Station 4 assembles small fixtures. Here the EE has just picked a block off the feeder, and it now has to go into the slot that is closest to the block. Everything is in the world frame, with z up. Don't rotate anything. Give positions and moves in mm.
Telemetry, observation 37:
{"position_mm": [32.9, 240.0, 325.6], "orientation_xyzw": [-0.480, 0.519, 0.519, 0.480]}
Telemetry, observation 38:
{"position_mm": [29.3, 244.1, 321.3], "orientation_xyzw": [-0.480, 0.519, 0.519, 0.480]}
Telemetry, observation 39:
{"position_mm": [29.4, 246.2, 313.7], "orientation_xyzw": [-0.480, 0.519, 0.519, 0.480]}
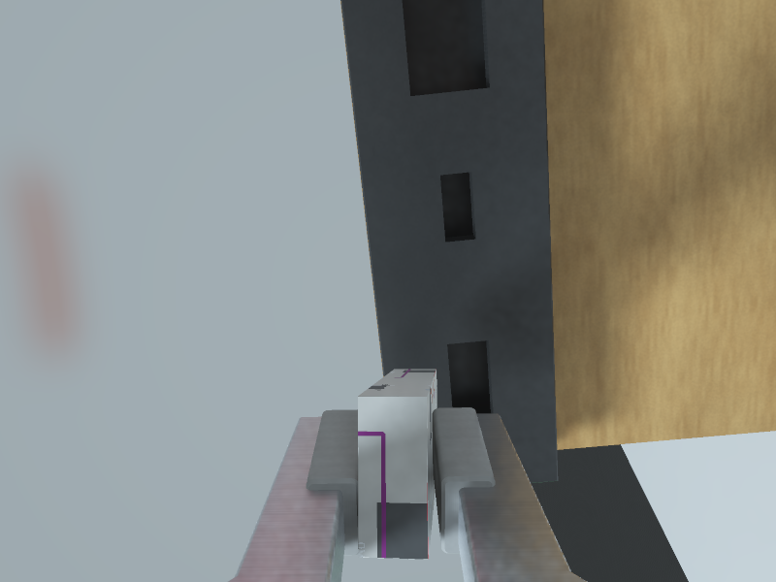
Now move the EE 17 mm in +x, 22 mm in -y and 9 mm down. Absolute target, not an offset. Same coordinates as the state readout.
[46.4, 224.2, 304.7]

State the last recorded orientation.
[-0.480, 0.519, 0.519, 0.480]

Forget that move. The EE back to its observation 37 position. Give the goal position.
[32.9, 240.0, 325.6]
